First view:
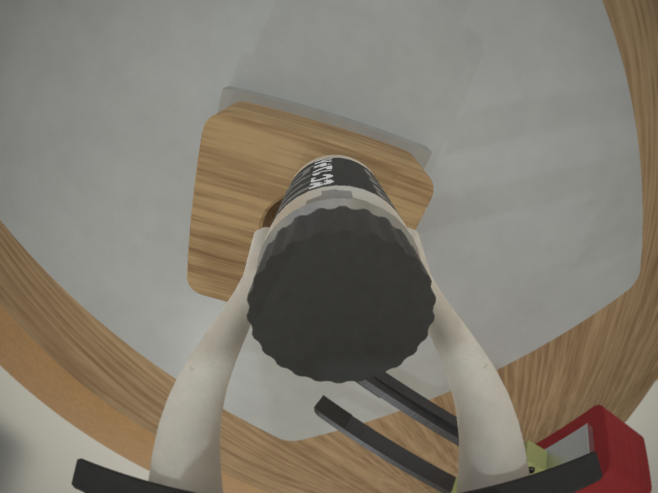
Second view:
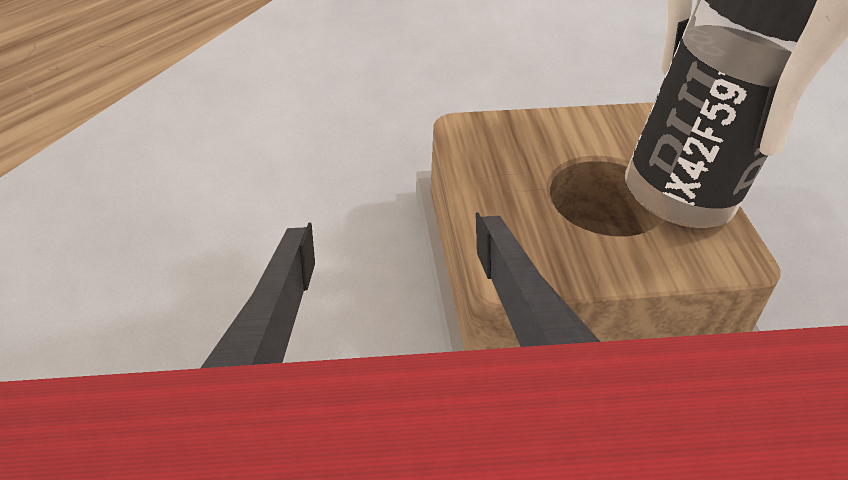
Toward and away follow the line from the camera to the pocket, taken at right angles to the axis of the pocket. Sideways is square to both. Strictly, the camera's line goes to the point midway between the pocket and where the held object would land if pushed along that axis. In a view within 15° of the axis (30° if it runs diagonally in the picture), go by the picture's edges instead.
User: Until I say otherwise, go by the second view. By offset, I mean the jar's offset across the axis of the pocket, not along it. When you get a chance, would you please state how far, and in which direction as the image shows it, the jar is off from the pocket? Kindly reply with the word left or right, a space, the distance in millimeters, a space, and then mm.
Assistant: right 20 mm
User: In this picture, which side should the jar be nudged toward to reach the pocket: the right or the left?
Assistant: It should be nudged toward the left.
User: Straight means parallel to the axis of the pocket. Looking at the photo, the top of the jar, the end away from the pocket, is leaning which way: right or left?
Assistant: right
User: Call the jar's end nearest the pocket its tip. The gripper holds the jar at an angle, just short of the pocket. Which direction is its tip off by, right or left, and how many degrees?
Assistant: Left, 6 degrees
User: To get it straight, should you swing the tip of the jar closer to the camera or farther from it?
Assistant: farther
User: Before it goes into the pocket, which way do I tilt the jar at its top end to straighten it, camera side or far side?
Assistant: Camera side
